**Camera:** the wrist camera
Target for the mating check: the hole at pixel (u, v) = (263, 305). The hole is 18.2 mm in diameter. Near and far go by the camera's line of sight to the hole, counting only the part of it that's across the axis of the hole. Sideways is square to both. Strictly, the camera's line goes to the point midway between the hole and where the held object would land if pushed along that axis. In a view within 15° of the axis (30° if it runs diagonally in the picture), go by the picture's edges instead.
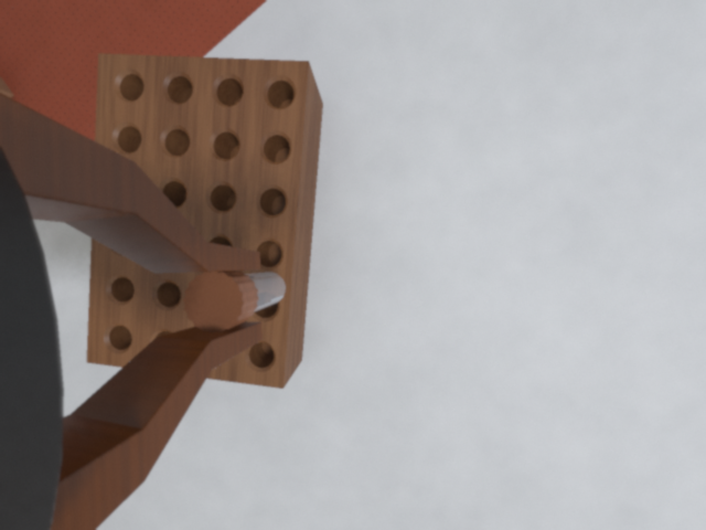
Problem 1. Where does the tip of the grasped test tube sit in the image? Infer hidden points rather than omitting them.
(270,287)

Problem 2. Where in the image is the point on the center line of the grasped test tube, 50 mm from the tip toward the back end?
(215,301)

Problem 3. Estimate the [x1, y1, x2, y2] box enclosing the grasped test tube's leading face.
[256, 273, 284, 302]

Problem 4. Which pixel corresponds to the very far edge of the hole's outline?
(252,310)

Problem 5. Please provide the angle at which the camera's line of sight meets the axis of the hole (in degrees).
26°

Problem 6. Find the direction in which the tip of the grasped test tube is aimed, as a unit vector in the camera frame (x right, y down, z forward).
[0.07, 0.00, 1.00]

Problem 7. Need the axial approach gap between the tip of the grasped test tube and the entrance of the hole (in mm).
32.2 mm

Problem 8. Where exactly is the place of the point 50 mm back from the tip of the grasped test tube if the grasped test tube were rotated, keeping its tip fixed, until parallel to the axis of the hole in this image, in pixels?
(214,306)

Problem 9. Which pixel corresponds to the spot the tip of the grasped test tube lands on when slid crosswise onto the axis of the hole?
(239,317)

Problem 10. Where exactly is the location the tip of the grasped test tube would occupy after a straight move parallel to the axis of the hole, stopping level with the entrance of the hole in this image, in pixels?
(289,281)

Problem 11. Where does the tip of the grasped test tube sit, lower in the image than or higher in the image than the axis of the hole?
higher

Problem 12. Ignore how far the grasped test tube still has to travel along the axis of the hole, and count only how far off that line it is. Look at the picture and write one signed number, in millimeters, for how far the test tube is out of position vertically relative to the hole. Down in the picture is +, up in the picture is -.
-8.6 mm

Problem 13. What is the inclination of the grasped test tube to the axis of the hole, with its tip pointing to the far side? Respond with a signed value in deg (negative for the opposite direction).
1

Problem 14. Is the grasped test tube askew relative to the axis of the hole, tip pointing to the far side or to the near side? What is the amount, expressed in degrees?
far side, 1°

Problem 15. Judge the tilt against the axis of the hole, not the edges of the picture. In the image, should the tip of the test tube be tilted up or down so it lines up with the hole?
up

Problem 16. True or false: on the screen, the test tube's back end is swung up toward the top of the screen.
True

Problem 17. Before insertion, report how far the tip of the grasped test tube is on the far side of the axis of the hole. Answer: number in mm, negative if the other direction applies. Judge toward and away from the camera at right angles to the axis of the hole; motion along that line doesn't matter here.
-23.1

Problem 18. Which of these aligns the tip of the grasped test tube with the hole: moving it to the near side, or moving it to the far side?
far side
